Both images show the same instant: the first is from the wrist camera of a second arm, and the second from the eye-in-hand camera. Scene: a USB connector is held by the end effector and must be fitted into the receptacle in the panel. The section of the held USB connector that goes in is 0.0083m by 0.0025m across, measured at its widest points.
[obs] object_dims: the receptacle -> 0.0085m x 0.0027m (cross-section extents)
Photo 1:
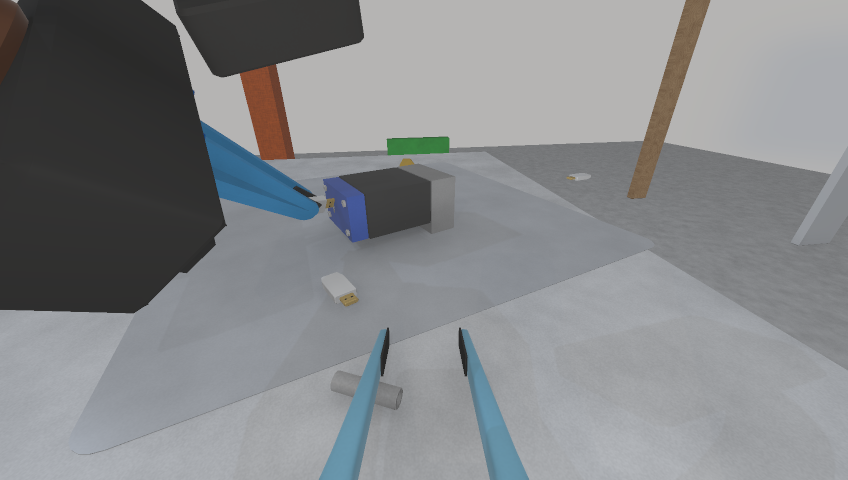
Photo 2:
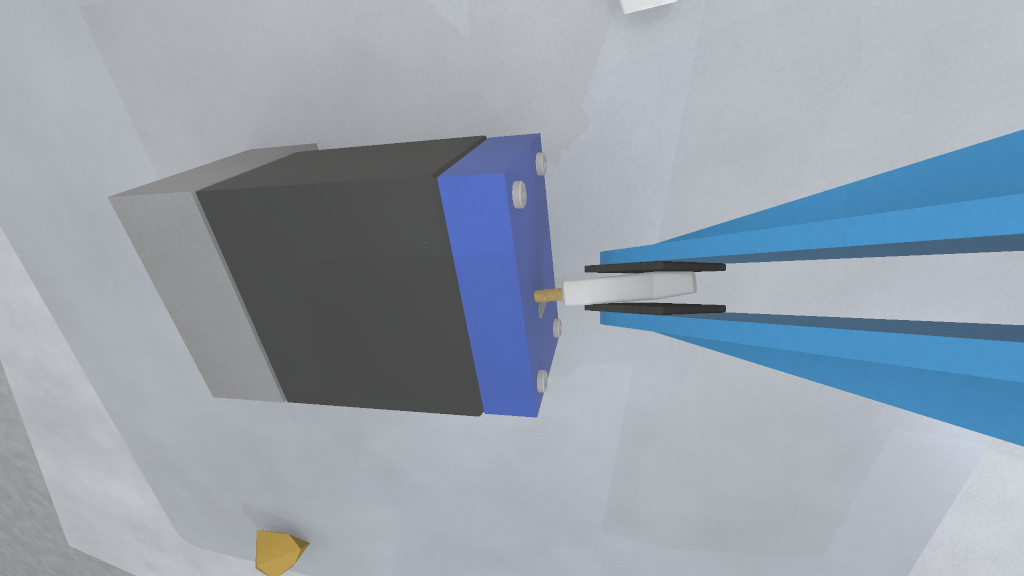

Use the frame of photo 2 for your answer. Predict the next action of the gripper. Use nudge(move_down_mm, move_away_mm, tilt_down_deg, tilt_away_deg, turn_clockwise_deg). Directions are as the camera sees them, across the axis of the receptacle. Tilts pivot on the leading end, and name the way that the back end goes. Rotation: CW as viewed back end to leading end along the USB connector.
nudge(1.5, 6.5, 5, 9, -28)
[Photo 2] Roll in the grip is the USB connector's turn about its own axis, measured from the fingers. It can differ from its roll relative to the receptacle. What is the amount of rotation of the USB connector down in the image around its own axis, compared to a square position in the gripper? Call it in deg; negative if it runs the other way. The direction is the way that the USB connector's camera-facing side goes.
0
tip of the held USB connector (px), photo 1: (333, 202)
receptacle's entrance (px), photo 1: (333, 206)
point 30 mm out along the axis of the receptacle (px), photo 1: (291, 215)
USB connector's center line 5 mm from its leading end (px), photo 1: (327, 203)
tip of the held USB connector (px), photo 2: (540, 296)
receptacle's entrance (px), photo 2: (542, 303)
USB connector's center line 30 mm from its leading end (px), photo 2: (688, 282)
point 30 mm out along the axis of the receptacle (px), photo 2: (682, 304)
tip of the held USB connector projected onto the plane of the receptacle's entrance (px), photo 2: (536, 296)
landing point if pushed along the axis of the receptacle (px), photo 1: (334, 202)
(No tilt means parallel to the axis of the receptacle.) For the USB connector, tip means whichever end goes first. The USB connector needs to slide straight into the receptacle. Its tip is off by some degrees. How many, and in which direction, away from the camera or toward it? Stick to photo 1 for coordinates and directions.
10 degrees, away from the camera.
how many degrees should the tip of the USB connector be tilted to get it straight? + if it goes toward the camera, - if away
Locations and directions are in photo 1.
+10°
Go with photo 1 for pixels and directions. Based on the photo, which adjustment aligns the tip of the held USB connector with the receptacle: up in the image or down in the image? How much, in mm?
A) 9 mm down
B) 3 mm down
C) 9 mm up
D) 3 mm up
B
